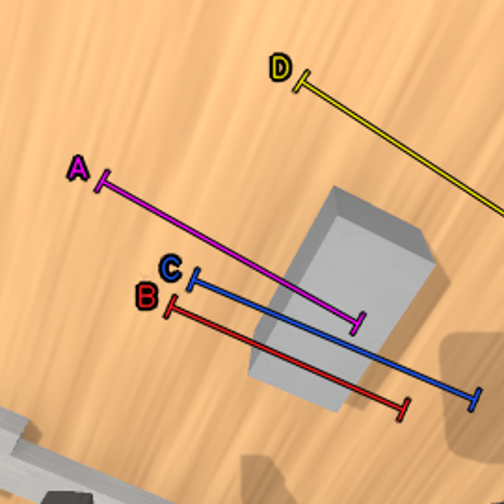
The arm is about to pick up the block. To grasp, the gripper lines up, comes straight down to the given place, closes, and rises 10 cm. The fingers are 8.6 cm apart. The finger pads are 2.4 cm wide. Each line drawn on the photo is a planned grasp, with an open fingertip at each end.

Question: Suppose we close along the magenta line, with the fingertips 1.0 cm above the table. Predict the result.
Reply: A finger hits the block on the way in.
